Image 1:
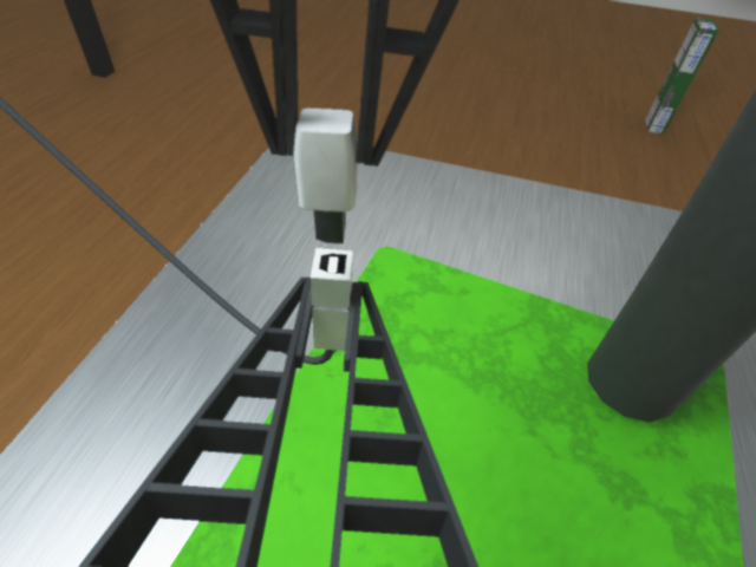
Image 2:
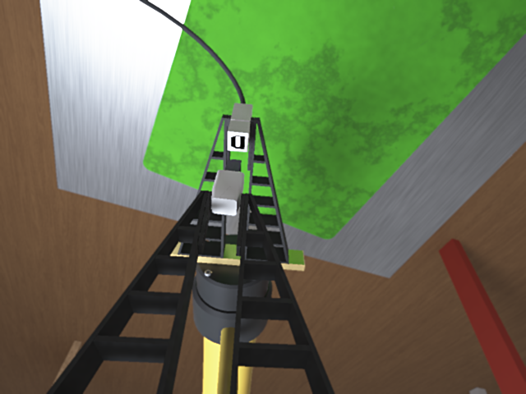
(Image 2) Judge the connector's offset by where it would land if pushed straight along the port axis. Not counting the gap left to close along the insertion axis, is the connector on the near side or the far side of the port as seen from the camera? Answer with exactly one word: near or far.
far
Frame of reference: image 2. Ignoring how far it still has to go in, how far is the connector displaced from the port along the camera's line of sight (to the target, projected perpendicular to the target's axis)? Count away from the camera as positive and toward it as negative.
+4.6 mm
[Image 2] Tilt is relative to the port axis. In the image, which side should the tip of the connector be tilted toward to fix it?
Left
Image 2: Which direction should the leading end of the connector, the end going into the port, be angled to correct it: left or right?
left
